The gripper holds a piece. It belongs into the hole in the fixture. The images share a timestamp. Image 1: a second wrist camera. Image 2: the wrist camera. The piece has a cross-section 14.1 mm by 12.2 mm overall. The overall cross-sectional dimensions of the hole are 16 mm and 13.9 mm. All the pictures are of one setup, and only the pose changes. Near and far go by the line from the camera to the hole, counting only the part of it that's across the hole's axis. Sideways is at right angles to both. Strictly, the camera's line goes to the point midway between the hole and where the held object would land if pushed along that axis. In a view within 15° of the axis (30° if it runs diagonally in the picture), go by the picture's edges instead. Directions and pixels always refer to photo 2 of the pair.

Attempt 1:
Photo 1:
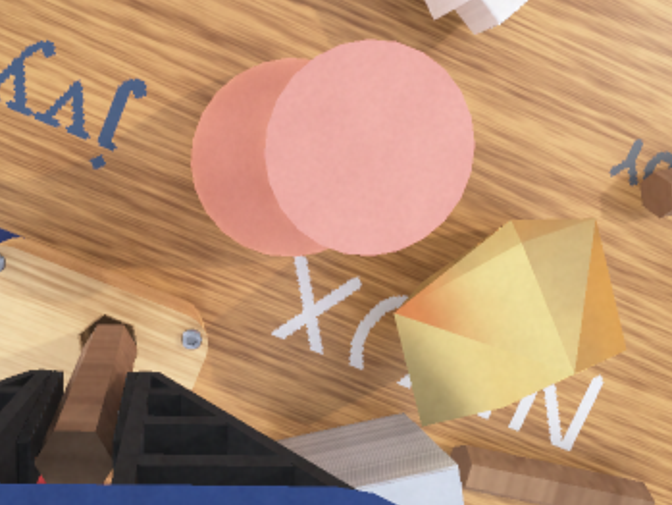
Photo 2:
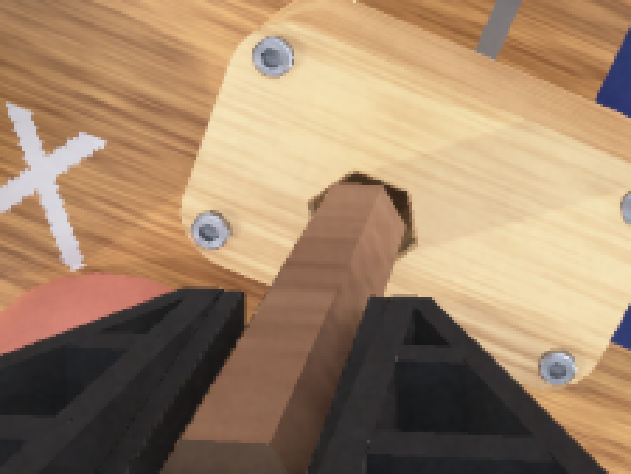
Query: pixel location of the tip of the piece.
(357, 224)
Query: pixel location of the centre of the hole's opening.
(363, 224)

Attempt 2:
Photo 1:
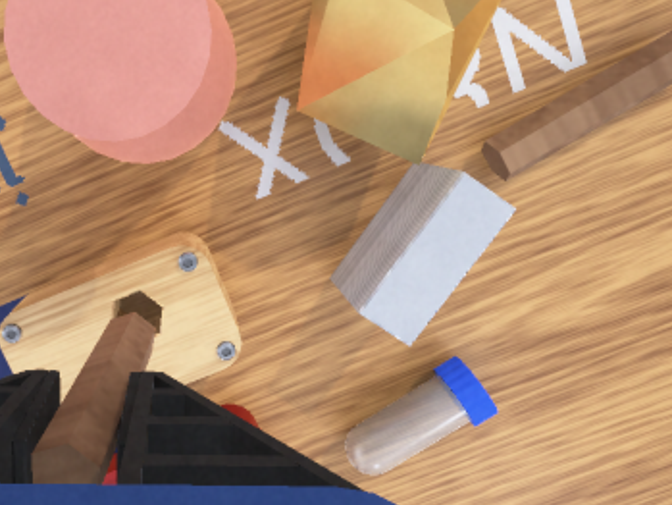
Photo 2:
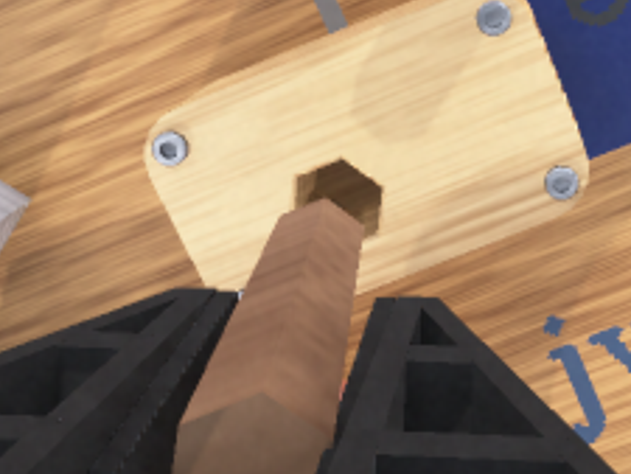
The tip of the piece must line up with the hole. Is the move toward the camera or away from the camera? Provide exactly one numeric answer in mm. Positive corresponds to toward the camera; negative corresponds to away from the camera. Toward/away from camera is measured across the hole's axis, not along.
+0.1
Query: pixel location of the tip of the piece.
(318, 244)
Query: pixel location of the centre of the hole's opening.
(336, 206)

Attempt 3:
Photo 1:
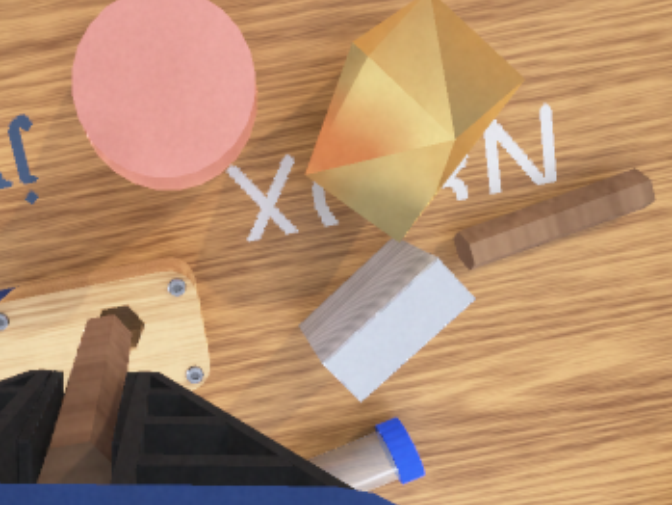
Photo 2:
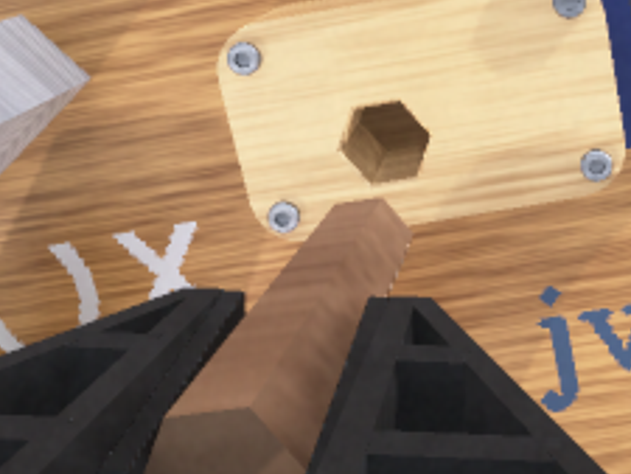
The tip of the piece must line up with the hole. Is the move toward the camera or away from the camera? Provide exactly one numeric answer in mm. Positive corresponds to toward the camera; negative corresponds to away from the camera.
+5.3
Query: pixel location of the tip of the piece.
(366, 240)
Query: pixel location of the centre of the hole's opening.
(385, 144)

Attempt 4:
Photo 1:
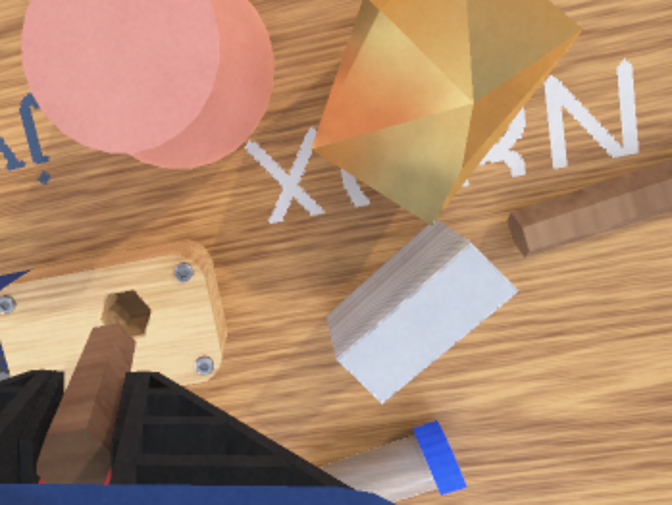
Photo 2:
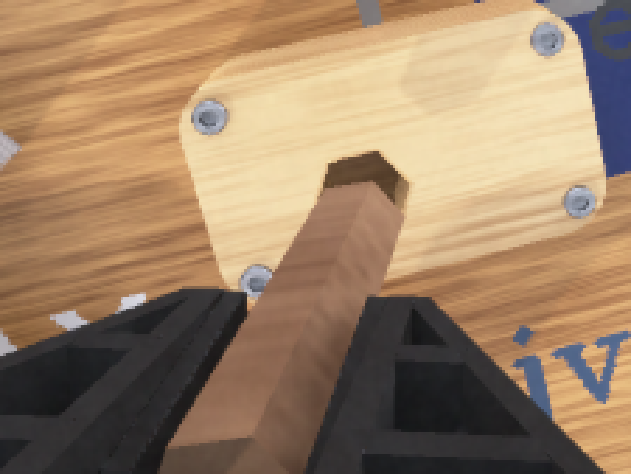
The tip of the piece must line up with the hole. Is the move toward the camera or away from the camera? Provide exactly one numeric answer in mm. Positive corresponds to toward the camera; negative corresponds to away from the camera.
-2.3
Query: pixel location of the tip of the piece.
(357, 224)
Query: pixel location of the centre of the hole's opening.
(363, 196)

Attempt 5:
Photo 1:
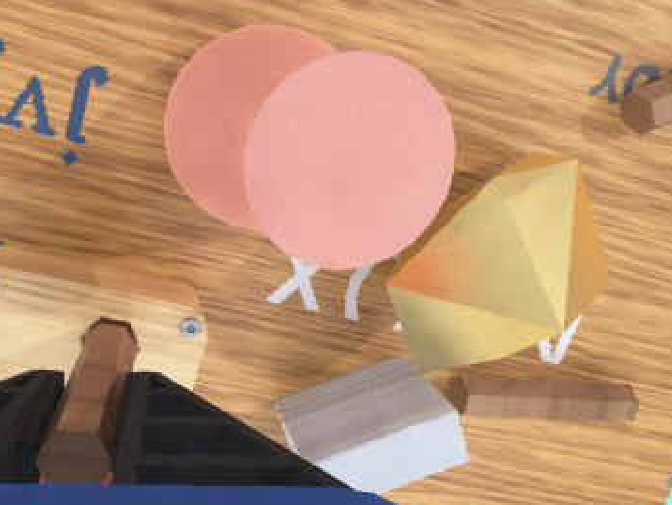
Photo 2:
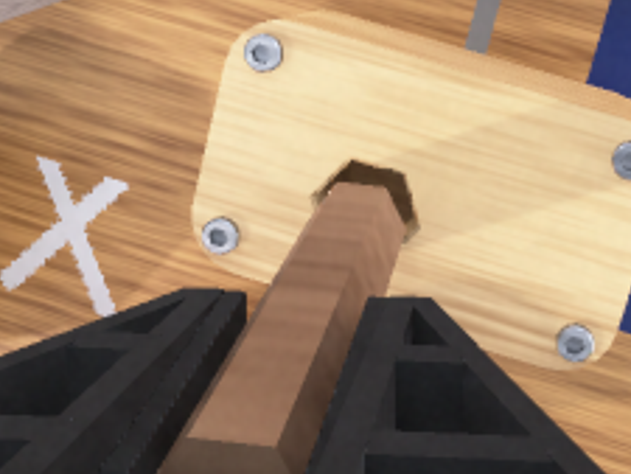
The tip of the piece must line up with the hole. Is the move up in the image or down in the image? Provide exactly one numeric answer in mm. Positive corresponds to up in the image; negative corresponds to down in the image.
+0.8
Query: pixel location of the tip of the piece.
(357, 224)
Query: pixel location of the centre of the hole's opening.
(365, 212)
